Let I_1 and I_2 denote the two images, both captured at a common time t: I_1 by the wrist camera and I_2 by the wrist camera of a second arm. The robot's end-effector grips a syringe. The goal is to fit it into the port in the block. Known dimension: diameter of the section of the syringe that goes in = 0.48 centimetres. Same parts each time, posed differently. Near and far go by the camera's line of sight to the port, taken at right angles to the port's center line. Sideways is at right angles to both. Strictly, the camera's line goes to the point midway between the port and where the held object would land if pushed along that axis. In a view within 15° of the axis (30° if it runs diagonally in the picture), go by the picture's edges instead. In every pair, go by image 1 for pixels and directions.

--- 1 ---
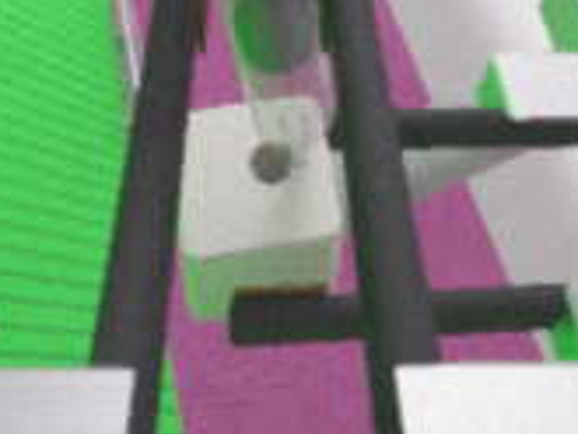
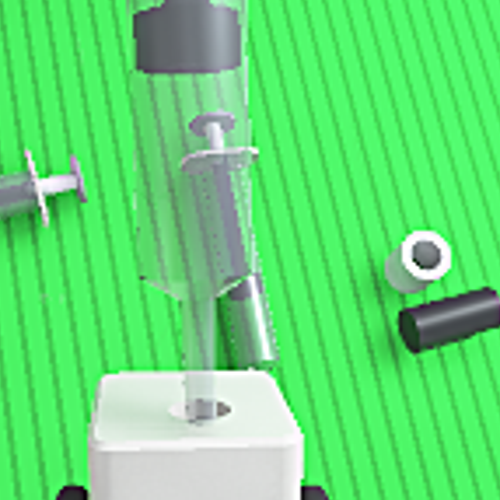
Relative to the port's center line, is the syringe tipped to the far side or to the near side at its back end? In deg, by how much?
2.5° to the near side
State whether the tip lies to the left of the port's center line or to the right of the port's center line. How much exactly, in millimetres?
6 mm right
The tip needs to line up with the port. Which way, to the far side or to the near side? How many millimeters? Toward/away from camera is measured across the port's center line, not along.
1 mm to the near side

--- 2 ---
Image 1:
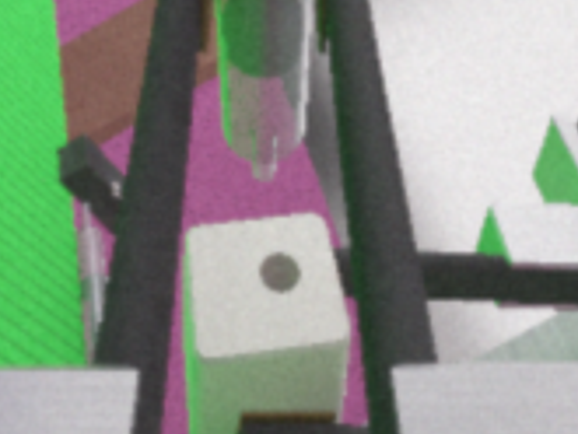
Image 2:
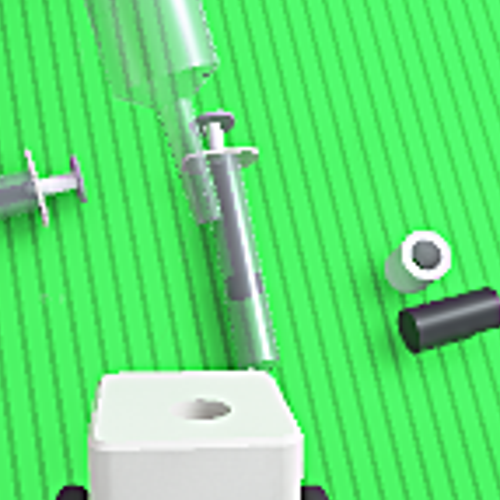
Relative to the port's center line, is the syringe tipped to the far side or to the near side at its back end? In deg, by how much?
17.0° to the near side
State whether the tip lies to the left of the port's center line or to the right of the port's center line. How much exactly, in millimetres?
4 mm left
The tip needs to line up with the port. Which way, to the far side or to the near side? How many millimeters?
1 mm to the near side

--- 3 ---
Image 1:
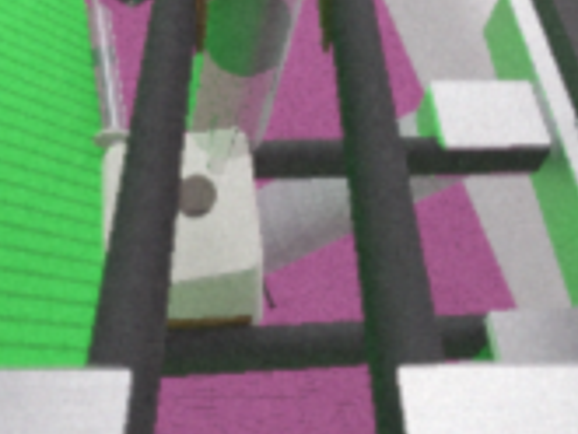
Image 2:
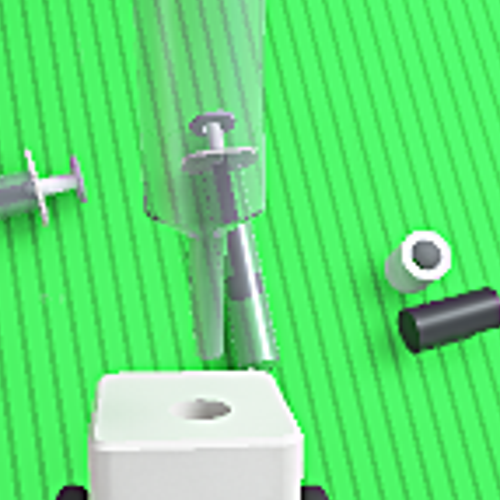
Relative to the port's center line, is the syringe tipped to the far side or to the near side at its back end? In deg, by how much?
2.1° to the near side
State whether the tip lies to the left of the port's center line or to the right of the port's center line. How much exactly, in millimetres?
4 mm right
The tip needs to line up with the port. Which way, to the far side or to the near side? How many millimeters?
1 mm to the near side

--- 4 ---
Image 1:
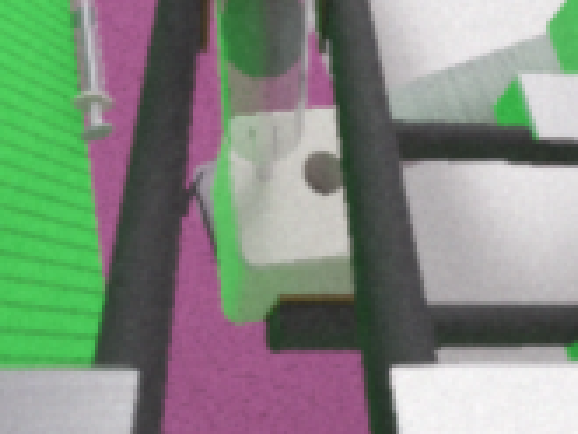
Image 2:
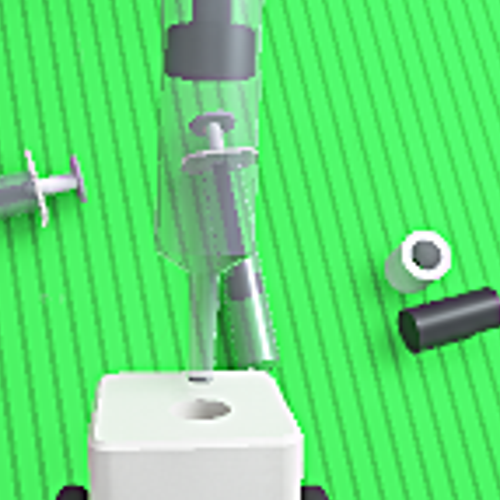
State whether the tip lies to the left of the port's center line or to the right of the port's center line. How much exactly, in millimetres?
11 mm left
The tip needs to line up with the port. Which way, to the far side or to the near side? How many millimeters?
5 mm to the far side
